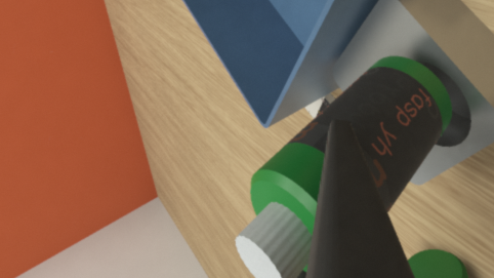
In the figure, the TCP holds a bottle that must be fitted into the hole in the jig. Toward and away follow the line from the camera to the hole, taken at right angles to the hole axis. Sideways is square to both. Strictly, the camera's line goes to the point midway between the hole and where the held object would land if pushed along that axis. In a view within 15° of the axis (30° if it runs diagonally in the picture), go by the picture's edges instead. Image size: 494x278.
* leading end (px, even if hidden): (409, 94)
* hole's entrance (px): (428, 104)
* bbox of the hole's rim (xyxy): [392, 61, 471, 146]
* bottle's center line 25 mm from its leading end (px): (376, 131)
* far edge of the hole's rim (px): (404, 119)
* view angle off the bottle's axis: 45 deg
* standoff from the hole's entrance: 8.6 mm
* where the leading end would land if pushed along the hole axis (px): (422, 85)
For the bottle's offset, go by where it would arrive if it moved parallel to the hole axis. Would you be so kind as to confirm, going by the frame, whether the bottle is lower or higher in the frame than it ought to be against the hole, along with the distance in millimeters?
Higher, 7.2 mm
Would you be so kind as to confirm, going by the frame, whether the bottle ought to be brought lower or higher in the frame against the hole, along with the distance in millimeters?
Lower, 7.2 mm
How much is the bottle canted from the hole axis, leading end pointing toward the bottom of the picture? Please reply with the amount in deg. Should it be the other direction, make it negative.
-10
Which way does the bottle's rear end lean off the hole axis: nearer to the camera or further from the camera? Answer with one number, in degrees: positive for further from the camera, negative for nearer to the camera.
-4
